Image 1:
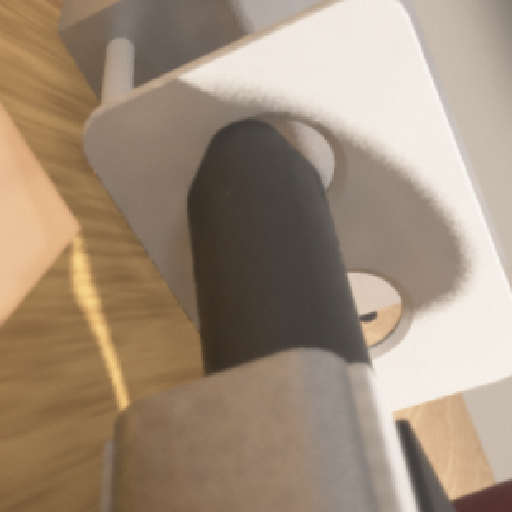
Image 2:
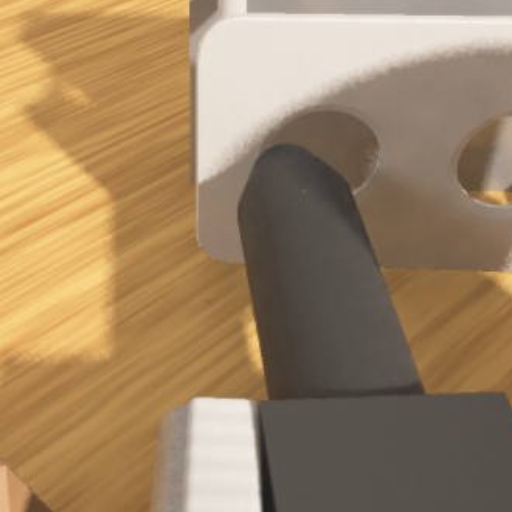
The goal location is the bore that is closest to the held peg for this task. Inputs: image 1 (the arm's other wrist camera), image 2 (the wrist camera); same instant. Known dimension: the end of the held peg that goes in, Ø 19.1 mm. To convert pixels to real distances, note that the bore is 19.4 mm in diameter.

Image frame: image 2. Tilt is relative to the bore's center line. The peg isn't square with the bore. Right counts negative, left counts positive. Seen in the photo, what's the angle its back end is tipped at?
-6.3°
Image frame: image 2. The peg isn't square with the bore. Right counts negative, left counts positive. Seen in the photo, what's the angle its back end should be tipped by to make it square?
6.3°
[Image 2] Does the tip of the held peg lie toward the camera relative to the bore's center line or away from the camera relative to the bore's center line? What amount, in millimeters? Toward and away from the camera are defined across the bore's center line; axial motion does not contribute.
0 mm
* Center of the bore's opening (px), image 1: (271, 177)
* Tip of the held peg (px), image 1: (245, 150)
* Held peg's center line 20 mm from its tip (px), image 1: (262, 240)
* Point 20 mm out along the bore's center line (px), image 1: (284, 257)
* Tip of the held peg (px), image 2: (284, 170)
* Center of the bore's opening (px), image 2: (323, 161)
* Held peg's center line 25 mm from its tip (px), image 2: (309, 263)
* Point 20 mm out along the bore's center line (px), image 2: (333, 232)
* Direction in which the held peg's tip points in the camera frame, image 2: [-0.04, -0.62, 0.78]
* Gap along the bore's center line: 1 mm
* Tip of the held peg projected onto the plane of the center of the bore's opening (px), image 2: (284, 168)
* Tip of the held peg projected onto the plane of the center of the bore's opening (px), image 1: (244, 147)
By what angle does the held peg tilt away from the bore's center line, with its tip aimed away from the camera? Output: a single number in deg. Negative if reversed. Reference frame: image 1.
-6.1
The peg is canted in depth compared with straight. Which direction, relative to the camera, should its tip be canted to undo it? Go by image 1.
Away from the camera
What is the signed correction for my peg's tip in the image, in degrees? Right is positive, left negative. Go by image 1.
1.7°
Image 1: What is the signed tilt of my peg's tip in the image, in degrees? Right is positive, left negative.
-1.7°
